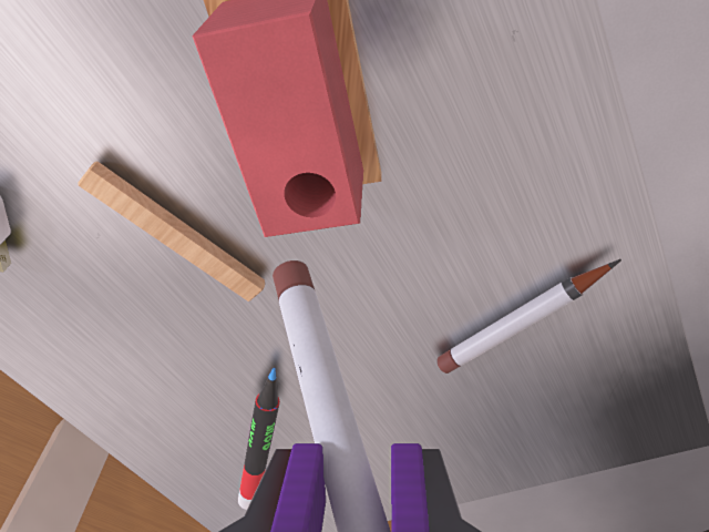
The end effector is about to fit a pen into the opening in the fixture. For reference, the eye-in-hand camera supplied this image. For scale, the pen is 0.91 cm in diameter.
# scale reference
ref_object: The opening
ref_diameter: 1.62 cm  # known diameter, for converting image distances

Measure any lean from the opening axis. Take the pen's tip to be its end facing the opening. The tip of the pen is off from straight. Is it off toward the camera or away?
toward

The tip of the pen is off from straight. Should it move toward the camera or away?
away

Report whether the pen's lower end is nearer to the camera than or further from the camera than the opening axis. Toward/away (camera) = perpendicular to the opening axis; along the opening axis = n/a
nearer

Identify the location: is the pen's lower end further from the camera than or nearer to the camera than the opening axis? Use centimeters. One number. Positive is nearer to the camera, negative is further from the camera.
0.20

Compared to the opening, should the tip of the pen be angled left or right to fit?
Right.

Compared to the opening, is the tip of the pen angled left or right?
Left.

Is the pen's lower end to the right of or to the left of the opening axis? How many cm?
0.13 cm left

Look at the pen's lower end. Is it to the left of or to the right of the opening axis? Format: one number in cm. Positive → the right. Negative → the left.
-0.13
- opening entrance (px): (309, 195)
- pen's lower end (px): (289, 270)
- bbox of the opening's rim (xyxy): [284, 172, 335, 217]
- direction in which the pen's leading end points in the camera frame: [-0.28, -0.71, 0.65]
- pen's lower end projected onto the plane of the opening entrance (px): (307, 189)
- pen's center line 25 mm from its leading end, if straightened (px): (274, 341)
